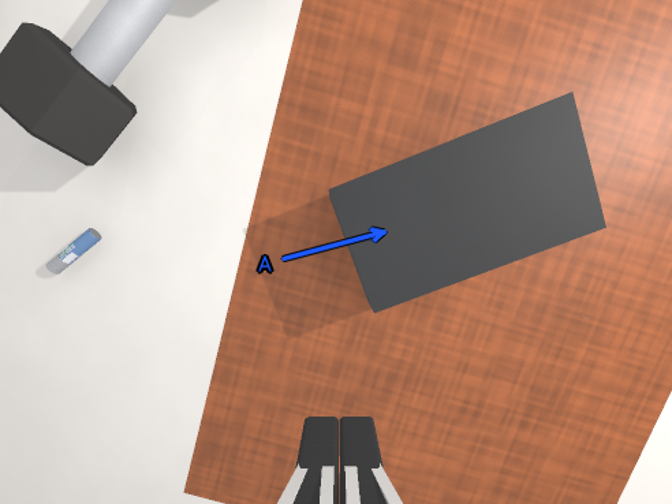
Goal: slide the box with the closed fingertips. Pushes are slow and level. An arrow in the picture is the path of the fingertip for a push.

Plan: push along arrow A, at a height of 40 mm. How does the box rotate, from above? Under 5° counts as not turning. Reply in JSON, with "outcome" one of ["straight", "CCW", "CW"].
{"outcome": "straight"}
